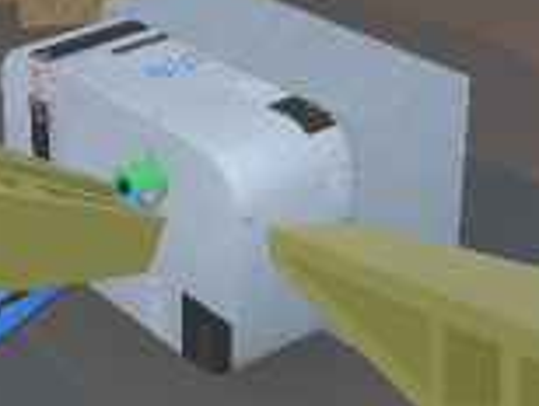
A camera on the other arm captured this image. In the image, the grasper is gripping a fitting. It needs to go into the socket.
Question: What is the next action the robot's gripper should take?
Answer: Tilt the fitting's tail end 11° toward the top of the picture and 13° further from the camera, pivoting on its tip. Turn it 5° anticlockwise, as seen from its tail end. Move the fitting 2.5 mm toward the top of the picture and 8.9 mm further from the camera. Then push it straight in.
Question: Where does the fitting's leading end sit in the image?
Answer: (152, 195)
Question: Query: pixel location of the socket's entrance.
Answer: (124, 189)
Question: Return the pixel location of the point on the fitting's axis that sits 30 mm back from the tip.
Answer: (37, 284)
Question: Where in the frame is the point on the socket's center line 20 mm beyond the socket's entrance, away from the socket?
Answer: (25, 227)
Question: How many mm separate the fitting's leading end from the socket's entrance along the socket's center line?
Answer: 1.1 mm
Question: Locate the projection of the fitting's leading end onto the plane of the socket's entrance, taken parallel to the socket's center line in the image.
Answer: (158, 193)
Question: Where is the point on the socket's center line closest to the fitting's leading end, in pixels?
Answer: (119, 191)
